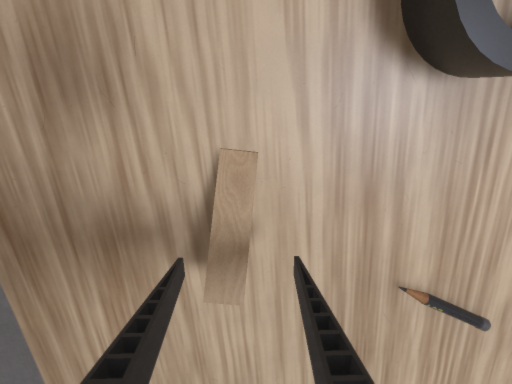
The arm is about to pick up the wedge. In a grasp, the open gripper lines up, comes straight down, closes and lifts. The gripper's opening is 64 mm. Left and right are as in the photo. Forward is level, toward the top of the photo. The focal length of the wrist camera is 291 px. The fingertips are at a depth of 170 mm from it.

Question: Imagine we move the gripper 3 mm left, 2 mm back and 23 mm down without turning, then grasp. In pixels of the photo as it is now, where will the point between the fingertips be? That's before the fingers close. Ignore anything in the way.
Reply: (235, 248)

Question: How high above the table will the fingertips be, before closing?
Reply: 30 mm

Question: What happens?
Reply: It's held firmly, and lifts cleanly.

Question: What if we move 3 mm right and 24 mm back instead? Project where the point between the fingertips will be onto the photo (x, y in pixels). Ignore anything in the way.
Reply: (245, 299)

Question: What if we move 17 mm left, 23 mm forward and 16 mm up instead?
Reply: (203, 245)

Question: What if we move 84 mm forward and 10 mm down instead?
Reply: (236, 116)

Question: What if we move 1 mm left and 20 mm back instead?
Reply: (237, 294)
